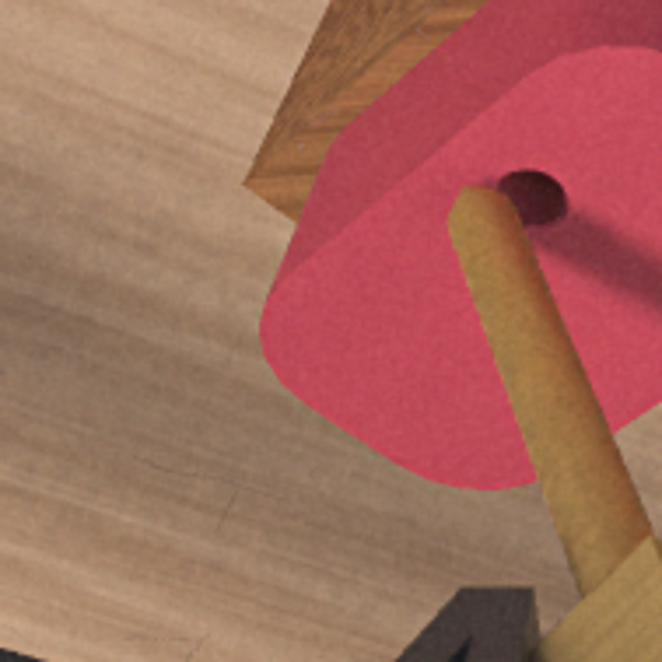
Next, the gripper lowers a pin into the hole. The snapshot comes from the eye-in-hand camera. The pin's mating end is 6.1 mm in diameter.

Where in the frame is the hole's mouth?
(530, 200)
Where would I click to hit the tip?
(472, 195)
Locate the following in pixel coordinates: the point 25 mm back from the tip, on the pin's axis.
(546, 382)
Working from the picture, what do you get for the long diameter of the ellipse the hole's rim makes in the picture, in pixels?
72
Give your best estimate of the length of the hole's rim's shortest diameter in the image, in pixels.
56
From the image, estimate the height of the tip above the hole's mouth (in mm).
2.6
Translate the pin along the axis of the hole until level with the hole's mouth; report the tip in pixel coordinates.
(477, 177)
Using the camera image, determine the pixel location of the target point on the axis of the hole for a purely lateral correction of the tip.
(526, 218)
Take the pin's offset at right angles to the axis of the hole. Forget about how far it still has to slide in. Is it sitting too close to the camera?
Yes
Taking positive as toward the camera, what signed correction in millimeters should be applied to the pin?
-1.2 mm
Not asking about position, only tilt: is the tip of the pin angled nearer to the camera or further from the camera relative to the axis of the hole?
further
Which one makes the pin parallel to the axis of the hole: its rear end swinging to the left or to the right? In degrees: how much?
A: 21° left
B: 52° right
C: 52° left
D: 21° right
A
